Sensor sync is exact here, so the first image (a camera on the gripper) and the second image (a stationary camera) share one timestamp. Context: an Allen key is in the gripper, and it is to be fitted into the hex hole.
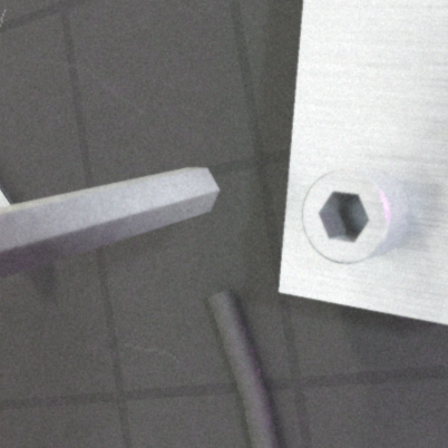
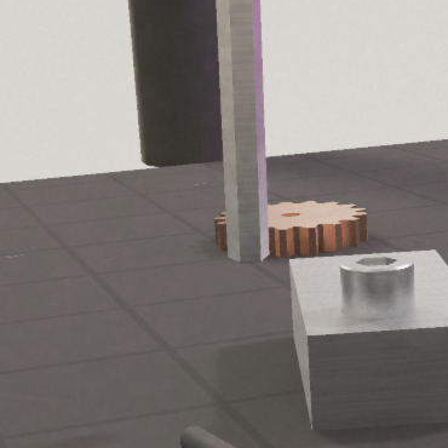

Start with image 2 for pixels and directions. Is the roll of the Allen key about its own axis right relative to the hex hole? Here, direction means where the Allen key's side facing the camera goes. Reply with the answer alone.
yes
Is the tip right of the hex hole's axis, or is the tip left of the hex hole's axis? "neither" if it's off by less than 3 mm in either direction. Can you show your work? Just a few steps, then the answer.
Tip at (248, 258), hex hole at (376, 261)
Gap along the axis ≈ 2.0 mm
Pushed straight in, it lands at (249, 267)
Its miss has a component of 127.5 px left
Scale that way ≈ 4.94 px/mm
Offset = 127.5 / 4.94 = 25.8 mm
Answer: left
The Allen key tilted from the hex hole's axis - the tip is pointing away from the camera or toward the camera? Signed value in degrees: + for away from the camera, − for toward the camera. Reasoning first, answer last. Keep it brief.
If it were straight, the Allen key would be seen about 78° from end-on
It's seen about 72° from end-on
Its back end leans 78 - 72 = 6° toward the camera, so its tip points away from the camera
Answer: 6
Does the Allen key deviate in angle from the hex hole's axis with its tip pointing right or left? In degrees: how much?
2 degrees left
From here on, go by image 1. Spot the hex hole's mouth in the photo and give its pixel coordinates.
(343, 216)
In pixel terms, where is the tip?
(200, 189)
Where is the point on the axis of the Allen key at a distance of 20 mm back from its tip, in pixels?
(118, 210)
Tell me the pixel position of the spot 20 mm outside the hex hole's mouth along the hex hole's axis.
(281, 228)
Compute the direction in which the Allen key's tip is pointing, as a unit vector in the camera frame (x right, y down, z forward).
[0.37, -0.11, 0.92]
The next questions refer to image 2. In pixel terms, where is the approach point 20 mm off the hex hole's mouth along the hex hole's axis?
(372, 163)
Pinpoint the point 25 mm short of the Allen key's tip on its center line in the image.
(243, 136)
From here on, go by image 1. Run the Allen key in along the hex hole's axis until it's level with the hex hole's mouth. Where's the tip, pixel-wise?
(206, 188)
